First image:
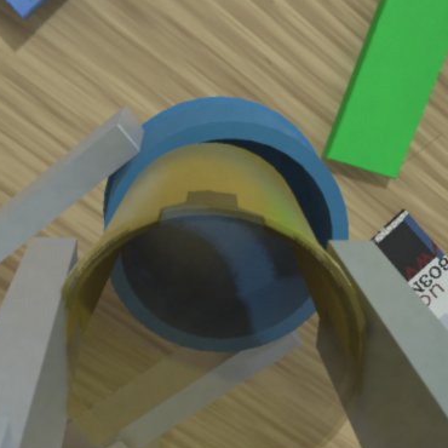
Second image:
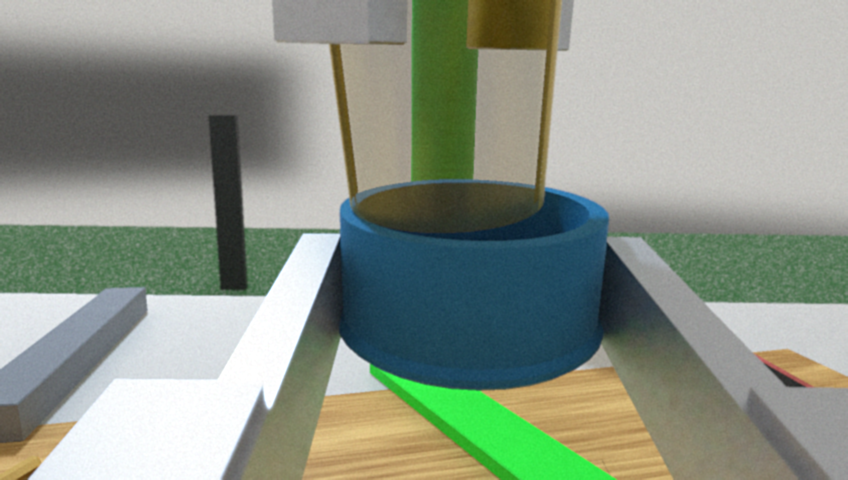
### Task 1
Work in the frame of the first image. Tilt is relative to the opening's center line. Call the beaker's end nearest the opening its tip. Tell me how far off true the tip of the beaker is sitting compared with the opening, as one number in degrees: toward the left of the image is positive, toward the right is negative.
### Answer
-5.2°
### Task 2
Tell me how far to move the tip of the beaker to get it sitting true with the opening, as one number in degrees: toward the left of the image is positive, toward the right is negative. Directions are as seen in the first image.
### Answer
5.2°
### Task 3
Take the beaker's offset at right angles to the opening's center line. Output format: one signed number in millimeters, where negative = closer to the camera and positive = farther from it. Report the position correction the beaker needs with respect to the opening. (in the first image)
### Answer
4.8
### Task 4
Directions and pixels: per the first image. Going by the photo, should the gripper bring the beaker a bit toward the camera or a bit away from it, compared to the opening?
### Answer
A bit away from the camera, 4.8 mm.
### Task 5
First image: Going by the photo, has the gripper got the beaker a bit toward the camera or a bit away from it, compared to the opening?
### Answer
A bit toward the camera, 4.8 mm.
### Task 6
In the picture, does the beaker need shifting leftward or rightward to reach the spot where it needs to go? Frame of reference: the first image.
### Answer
It needs shifting rightward.
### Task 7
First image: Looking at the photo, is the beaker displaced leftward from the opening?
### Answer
Yes
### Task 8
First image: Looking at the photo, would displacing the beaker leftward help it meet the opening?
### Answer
No
